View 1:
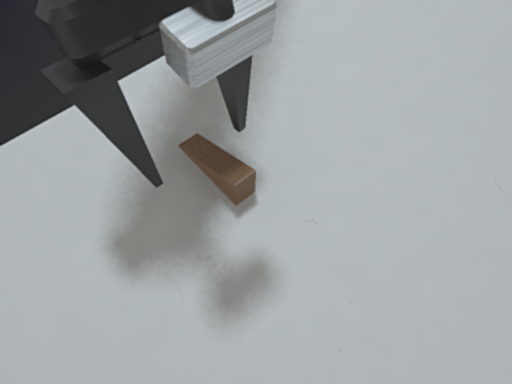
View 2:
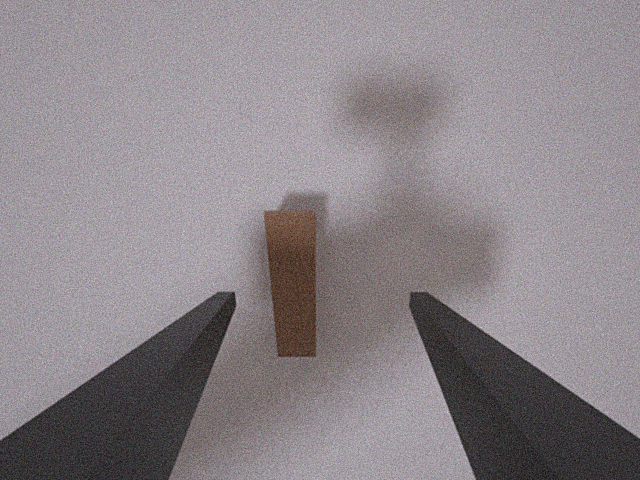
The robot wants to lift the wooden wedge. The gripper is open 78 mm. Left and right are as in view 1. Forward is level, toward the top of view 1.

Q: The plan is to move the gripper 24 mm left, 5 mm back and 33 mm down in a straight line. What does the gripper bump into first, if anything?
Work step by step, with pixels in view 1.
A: Path of the gripper's tip: (200, 155) to (177, 181)
Height above the table: 40 mm to 6 mm
After 28 mm, a finger hits the wooden wedge at (223, 149).
Answer: The wooden wedge
